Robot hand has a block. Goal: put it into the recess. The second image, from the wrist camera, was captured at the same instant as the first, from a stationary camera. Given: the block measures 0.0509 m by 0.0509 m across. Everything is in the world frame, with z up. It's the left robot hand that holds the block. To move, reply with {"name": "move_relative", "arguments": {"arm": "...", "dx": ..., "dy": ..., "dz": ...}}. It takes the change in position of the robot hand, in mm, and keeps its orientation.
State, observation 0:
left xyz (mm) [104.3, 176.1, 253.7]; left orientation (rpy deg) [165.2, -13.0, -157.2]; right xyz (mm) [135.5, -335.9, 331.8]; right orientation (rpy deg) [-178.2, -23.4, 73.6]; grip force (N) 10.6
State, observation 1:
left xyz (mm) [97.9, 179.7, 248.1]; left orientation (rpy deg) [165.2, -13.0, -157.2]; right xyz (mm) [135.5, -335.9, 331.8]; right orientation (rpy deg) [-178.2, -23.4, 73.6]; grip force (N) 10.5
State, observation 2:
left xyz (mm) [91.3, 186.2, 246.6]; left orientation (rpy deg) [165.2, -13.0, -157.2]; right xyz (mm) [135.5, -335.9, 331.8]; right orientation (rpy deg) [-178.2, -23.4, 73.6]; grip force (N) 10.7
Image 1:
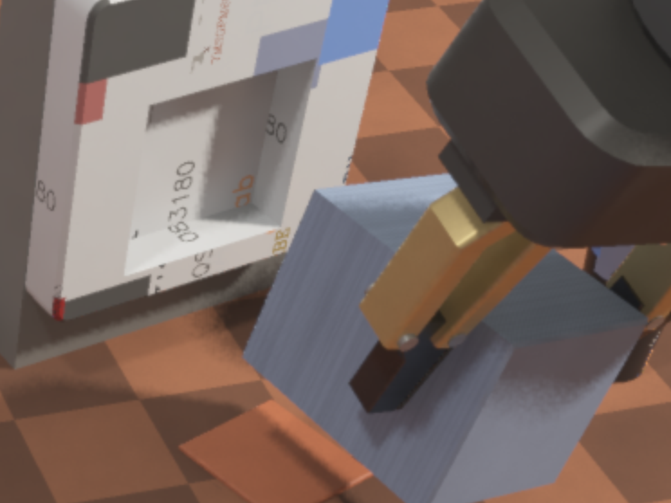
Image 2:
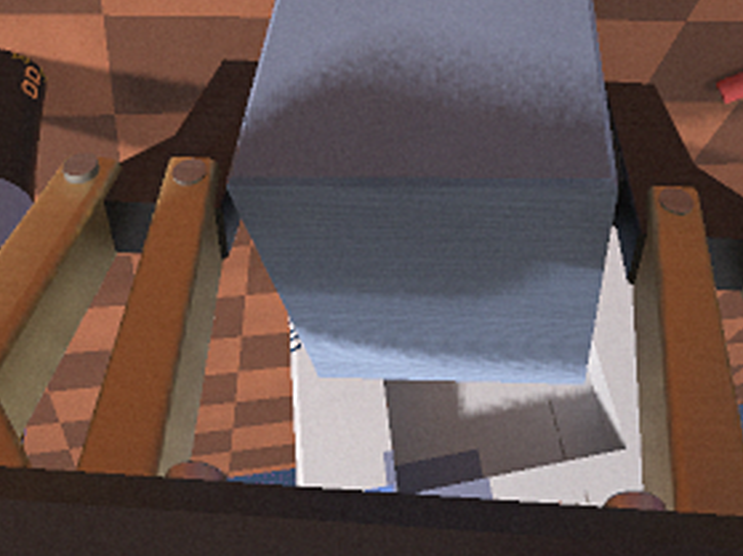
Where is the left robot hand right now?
[91.3, 186.2, 246.6]

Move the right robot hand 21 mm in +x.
{"name": "move_relative", "arguments": {"arm": "right", "dx": 21.0, "dy": 0.0, "dz": 0.0}}
